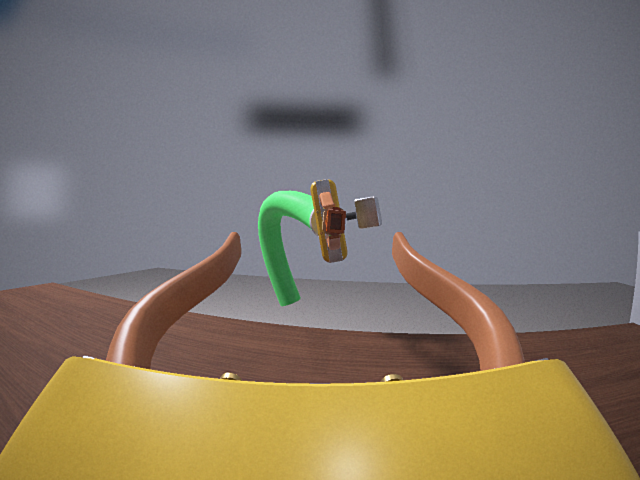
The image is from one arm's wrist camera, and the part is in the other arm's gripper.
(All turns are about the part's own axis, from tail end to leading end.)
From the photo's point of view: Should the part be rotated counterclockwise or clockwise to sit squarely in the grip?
counterclockwise
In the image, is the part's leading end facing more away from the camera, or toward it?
toward
